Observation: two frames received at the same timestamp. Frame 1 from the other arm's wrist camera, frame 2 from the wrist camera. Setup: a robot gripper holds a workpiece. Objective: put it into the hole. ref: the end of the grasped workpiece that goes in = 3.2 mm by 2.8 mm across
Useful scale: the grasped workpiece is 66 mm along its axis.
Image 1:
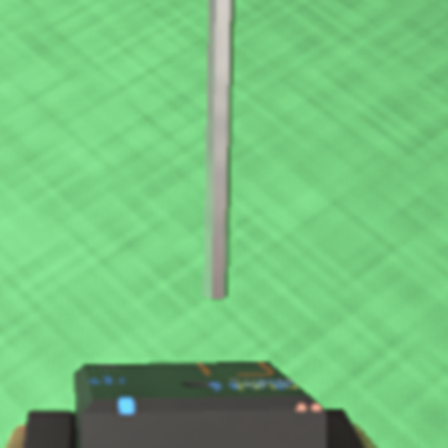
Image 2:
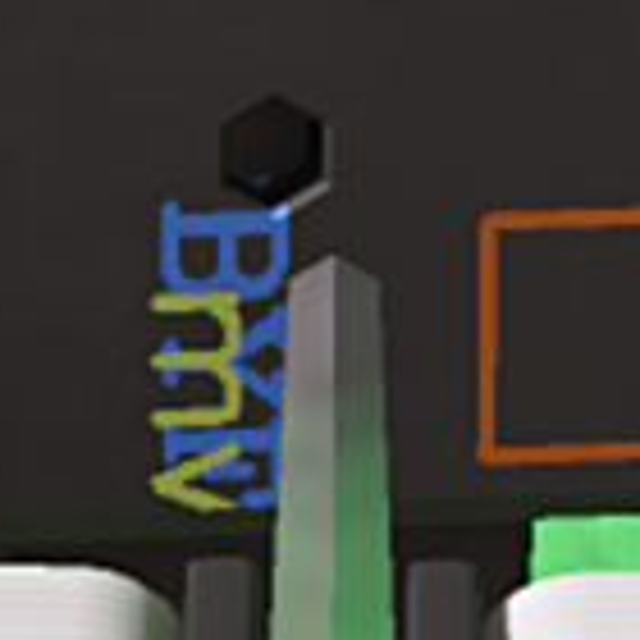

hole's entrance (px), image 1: [196, 384]
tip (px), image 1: [216, 297]
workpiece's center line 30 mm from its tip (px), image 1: [220, 54]
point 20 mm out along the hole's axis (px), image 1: [195, 223]
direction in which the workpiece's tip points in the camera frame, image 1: [0.01, 0.98, 0.22]
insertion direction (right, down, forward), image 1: [0.01, 1.00, 0.04]
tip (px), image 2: [334, 303]
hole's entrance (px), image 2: [275, 156]
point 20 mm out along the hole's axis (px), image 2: [387, 295]
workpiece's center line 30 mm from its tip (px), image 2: [332, 607]
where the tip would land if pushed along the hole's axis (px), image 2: [278, 228]
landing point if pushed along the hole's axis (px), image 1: [216, 383]
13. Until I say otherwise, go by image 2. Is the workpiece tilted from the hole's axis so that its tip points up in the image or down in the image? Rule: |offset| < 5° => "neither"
neither
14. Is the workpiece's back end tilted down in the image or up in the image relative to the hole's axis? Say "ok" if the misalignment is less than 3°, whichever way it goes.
ok
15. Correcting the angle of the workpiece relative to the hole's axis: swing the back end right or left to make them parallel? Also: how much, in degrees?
right, 10°
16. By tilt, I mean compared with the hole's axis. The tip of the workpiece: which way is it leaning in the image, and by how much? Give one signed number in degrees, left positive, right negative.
-10°
